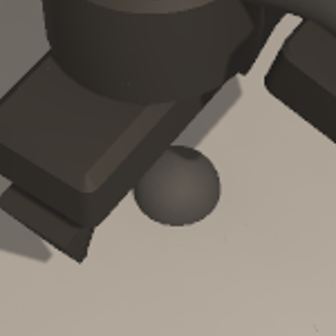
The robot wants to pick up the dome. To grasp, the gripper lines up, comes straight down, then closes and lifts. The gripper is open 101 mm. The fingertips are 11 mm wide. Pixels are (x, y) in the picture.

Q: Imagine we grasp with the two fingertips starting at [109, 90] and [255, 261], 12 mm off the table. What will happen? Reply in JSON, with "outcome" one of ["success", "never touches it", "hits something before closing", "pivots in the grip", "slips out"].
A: {"outcome": "slips out"}
